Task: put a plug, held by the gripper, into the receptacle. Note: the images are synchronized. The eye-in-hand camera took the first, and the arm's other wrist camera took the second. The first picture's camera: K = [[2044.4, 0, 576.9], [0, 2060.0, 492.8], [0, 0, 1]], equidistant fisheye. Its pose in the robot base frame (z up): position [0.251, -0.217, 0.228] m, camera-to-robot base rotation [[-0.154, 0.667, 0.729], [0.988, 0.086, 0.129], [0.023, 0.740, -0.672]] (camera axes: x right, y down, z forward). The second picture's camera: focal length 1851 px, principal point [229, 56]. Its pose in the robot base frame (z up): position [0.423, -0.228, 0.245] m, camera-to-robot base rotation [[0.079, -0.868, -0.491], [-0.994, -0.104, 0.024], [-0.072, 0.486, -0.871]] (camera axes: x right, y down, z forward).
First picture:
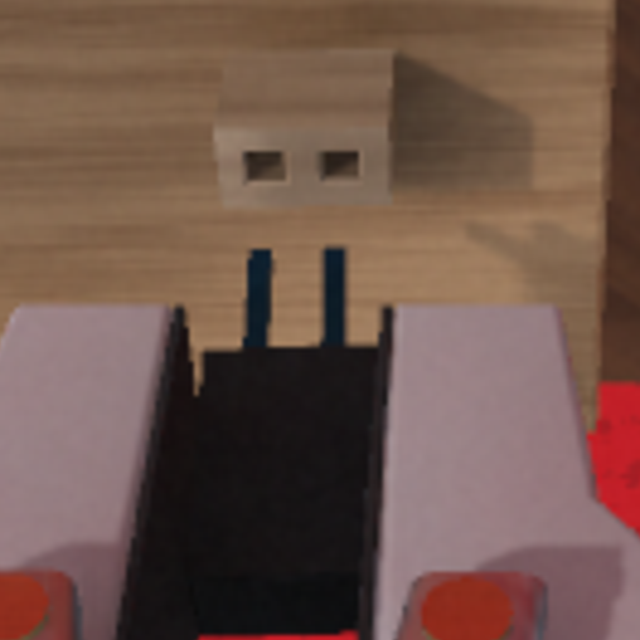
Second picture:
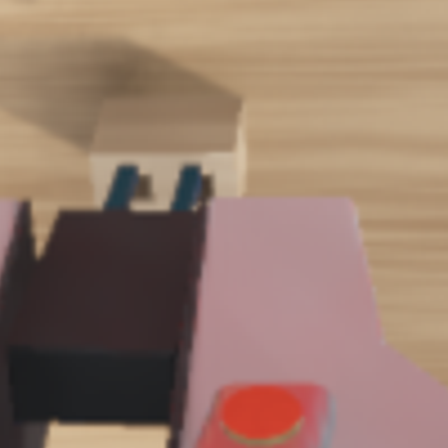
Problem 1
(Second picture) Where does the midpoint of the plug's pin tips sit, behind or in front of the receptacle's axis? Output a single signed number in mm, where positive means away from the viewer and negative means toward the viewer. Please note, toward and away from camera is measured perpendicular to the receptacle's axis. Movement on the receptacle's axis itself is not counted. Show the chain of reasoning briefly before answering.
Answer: The second picture: leading end at [160, 172], receptacle at [165, 188]
The first picture: leading end at [298, 255], receptacle at [303, 168]
Let g be the gap along the axis, d the offset away from the second picture's camera, and s the offset to the right in the second picture
s ≈ -0.6 mm
In the second picture it looks -1.2 mm out along the axis: 0.56 g + 0.83 d = -1.2
In the first picture it looks 5.9 mm out along the axis: 0.63 g - 0.78 d - 0.05 s = 5.9
Solving: g = 4.1 mm, d = -4.2 mm
Answer: -4.2
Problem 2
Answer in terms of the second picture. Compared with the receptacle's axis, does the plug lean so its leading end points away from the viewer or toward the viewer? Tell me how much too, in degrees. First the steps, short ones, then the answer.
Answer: If it were straight, the plug would be seen about 33° from end-on
It's seen about 30° from end-on
Its rear end leans 33 - 30 = 3° toward the viewer, so its leading end points away from the viewer
Answer: 3° away
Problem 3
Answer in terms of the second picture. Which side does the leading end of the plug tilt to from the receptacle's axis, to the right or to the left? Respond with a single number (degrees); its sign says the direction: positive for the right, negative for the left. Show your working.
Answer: Leading end at [160, 172]
20 mm back along its center line: [116, 312]
If it were straight, that would be at [130, 328]
The difference has a component of 16.3 px to the left
At about 14.51 px/mm, that's 16.3 / 14.51 = 1.1 mm
Its rear end leans asin(1.1 / 20) = 3° that way, so its leading end points to the right
Answer: 3
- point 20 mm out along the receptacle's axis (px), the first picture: [279, 375]
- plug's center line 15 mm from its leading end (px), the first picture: [292, 424]
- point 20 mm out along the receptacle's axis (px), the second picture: [137, 340]
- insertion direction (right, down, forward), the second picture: [0.07, -0.49, 0.87]
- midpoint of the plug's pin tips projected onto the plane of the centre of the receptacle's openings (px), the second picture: [165, 144]
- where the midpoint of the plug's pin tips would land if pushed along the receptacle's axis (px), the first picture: [302, 216]
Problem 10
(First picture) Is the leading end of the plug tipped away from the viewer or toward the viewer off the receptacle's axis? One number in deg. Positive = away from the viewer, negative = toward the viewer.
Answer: -3
